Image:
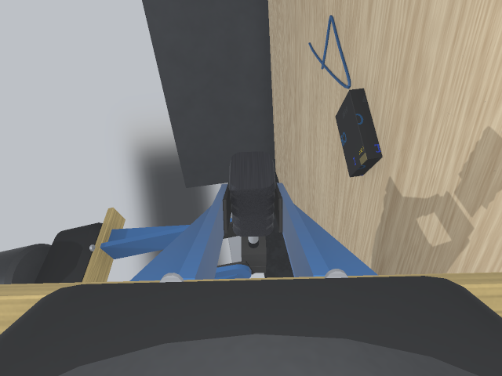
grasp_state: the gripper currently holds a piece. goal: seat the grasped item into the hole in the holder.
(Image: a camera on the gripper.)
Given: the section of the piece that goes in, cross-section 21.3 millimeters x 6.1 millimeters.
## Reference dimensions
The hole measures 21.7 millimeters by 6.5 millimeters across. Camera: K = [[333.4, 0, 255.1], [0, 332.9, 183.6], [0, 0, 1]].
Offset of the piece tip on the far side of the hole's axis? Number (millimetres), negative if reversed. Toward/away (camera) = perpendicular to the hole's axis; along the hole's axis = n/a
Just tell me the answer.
-0.1

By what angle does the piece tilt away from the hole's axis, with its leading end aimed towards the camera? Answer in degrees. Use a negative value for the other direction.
0

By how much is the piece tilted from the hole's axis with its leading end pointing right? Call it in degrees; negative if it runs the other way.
0

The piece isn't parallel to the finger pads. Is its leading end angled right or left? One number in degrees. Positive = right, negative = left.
0
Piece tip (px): (253, 229)
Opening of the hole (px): (253, 233)
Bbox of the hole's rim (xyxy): [248, 219, 258, 248]
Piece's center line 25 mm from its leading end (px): (252, 204)
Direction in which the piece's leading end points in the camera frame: [0.01, 0.68, 0.73]
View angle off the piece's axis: 35°
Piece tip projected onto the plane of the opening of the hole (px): (253, 233)
